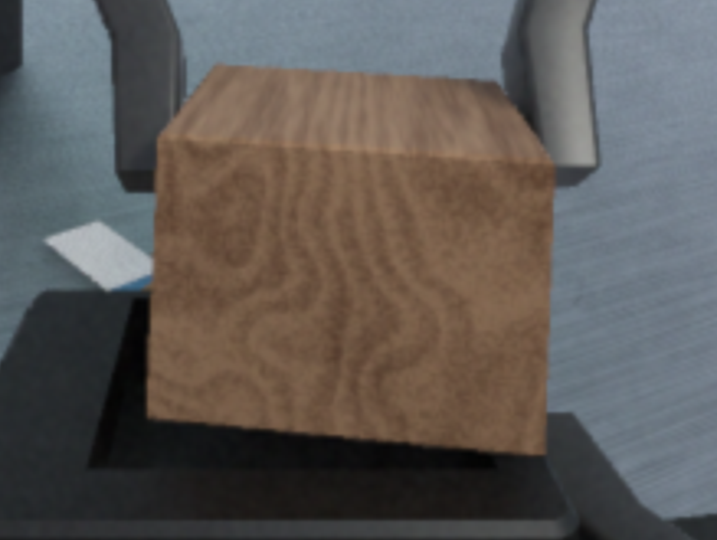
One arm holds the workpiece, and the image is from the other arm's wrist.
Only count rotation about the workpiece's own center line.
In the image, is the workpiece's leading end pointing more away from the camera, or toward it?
Away

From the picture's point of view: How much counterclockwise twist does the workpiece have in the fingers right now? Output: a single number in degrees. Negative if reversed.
-6
